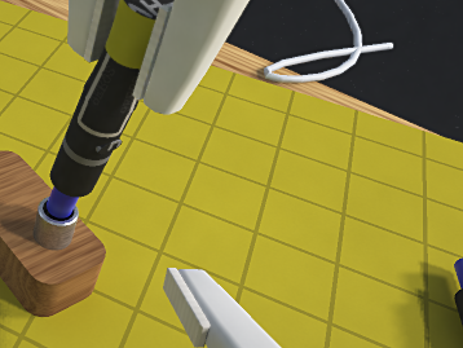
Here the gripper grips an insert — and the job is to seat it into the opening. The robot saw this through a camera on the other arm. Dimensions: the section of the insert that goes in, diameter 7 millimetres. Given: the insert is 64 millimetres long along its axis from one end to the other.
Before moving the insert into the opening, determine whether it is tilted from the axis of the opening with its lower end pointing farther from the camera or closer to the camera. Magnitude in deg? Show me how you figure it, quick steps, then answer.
Lower end at (59, 207)
50 mm back along its center line: (126, 61)
If it were straight, that would be at (99, 39)
The difference has a component of 13.7 px closer to the camera
At about 2.62 px/mm, that's 13.7 / 2.62 = 5.2 mm
Its rear end leans asin(5.2 / 50) = 6° that way, so its lower end points farther from the camera
=> 6° farther
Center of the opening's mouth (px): (58, 209)
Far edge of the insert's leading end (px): (61, 197)
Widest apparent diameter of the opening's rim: 30 px
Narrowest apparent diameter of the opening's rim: 21 px
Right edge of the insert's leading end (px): (71, 211)
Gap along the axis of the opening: 0.7 mm
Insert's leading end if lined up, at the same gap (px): (59, 207)
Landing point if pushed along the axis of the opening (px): (58, 209)
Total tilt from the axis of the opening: 9°
